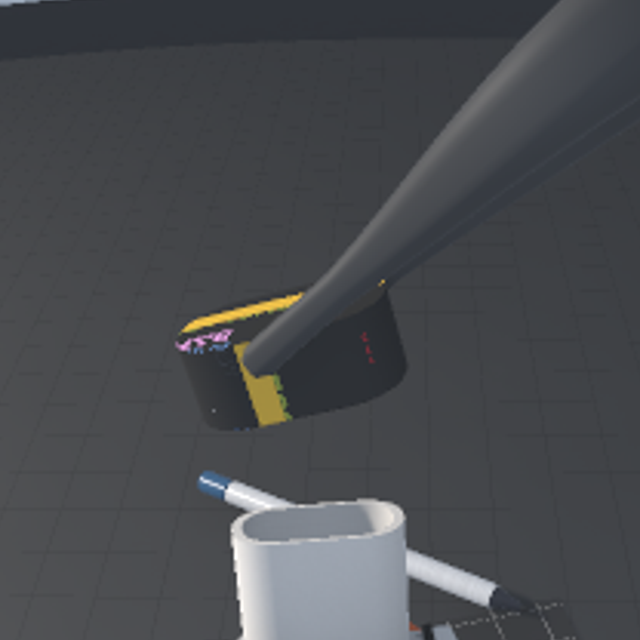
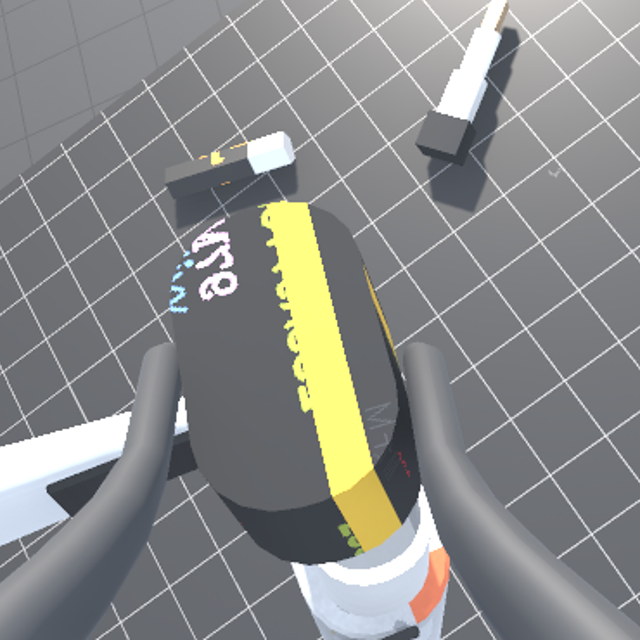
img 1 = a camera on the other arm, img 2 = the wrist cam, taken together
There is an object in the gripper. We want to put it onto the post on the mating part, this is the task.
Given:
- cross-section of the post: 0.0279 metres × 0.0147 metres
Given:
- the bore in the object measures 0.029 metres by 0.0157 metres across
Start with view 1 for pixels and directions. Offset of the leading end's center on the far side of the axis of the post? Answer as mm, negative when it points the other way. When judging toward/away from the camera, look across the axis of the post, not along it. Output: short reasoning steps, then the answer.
View 1: leading end at (305, 390), post at (317, 521)
View 2: leading end at (312, 407), post at (343, 463)
Let g be the gap along the axis, d the offset away from view 1's camera, and s the offset to the right in view 1
s ≈ -0.4 mm
In view 1 it looks 20.0 mm out along the axis: 0.91 g + 0.41 d = 20.0
In view 2 it looks -2.0 mm across the axis (right is positive): 0.98 d + 0.2 s = -2.0
Solving: g = 22.9 mm, d = -2.0 mm
=> -2.0
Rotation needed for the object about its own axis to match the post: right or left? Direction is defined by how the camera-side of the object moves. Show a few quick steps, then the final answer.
Across its leading end, its midline runs from (205, 413) to (408, 368)
Matched to the post, that would run from (204, 419) to (407, 362)
So it's rolled about 8° left
=> Right
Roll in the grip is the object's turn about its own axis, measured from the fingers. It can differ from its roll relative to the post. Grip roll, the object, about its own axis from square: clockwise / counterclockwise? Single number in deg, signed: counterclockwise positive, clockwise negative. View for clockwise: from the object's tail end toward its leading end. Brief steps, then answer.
Across its leading end, its midline runs from (205, 413) to (408, 368)
Square in the fingers, that would run from (211, 404) to (405, 377)
So it's rolled about 11° counterclockwise
=> 11
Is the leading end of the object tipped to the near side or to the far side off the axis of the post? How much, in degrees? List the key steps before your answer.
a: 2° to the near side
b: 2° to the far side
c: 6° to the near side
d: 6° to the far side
If it were straight, the object would be seen about 73° from end-on
It's seen about 67° from end-on
Its tail end leans 73 - 67 = 6° to the near side, so its leading end points to the far side
=> d
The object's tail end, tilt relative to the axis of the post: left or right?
Left
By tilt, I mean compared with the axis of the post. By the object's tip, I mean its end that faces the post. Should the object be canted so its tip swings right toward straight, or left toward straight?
Left
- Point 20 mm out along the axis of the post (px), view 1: (308, 403)
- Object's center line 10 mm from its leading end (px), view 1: (286, 332)
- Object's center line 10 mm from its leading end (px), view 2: (286, 360)
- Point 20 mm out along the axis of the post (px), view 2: (334, 411)
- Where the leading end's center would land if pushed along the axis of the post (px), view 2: (326, 467)
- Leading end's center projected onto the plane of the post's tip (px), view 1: (315, 527)
